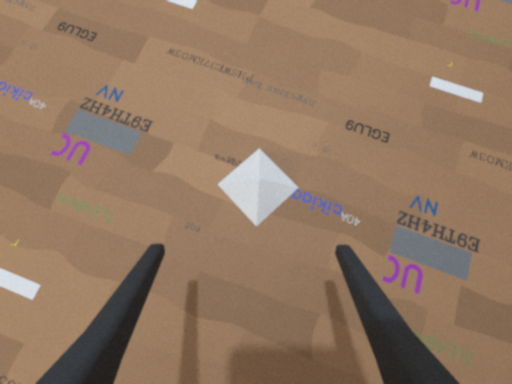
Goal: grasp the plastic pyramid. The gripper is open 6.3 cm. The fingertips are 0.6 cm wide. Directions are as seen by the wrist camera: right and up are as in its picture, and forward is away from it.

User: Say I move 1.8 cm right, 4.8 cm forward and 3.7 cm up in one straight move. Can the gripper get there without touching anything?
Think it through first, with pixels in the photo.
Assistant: Path of the gripper's tip: (250, 249) to (285, 163)
Height above the table: 5.0 cm to 1.3 cm
Nothing is in the way.
Answer: Yes.

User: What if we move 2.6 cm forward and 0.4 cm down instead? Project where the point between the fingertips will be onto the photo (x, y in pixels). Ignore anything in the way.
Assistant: (251, 245)

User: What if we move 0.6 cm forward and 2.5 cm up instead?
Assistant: (250, 182)

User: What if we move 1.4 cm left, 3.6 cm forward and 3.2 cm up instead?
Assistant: (224, 170)

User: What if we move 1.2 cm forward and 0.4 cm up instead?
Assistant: (251, 233)

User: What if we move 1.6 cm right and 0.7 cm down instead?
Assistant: (295, 268)

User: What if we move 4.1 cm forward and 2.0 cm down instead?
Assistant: (252, 271)

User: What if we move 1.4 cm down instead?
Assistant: (250, 286)

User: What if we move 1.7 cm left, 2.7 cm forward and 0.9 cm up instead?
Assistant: (216, 218)
